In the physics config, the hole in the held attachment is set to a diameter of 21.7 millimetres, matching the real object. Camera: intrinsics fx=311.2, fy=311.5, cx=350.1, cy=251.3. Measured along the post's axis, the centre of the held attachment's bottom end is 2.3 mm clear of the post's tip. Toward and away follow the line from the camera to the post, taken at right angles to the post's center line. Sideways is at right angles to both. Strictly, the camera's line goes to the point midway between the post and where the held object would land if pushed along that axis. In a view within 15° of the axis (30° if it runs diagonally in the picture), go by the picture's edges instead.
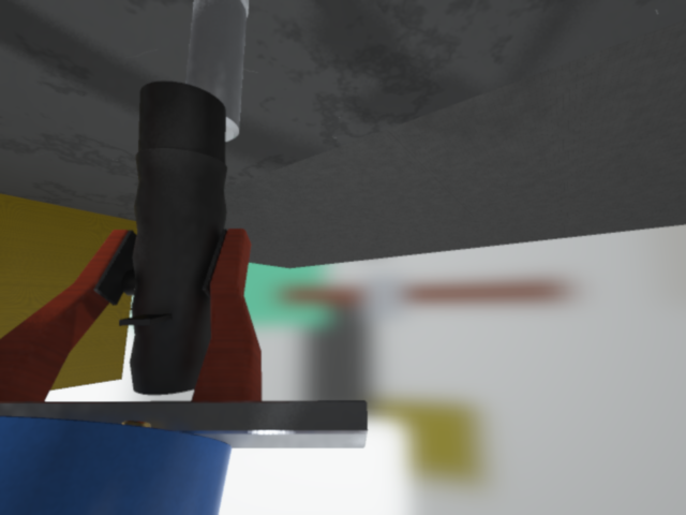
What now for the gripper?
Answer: Swing the held attachment's rear end 4° to the left and 6° toward the viewer, pivoting on its leading end. Shift the held attachment 9.3 mm to the right and 18.3 mm away from the viewer. Then slide it straight on.
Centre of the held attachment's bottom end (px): (185, 103)
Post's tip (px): (211, 131)
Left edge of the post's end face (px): (187, 125)
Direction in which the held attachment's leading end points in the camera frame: [-0.02, -1.00, 0.06]
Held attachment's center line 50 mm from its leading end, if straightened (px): (171, 245)
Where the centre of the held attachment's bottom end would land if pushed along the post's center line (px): (186, 97)
